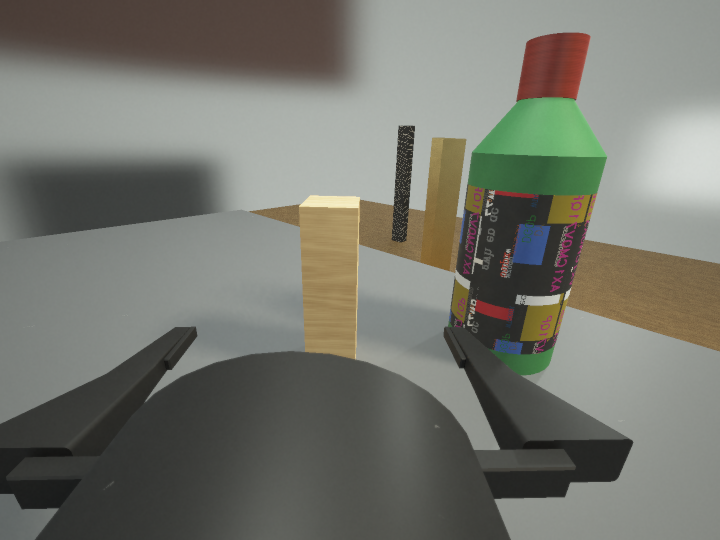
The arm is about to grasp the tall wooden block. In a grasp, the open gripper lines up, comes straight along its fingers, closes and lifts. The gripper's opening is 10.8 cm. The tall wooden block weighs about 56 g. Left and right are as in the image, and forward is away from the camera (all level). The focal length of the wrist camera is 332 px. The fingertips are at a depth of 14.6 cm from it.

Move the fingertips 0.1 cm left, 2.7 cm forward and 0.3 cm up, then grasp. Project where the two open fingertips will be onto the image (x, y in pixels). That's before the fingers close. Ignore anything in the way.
[219, 296] and [430, 297]

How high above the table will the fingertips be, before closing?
5.2 cm

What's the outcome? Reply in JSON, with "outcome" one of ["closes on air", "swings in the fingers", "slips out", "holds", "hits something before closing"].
{"outcome": "closes on air"}

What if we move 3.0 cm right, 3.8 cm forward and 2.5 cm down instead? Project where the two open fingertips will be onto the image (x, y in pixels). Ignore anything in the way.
[287, 335] and [475, 335]

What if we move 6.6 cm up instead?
[169, 173] and [463, 179]

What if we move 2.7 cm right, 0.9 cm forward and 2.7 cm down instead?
[268, 370] and [485, 369]

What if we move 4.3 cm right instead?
[296, 333] and [539, 333]
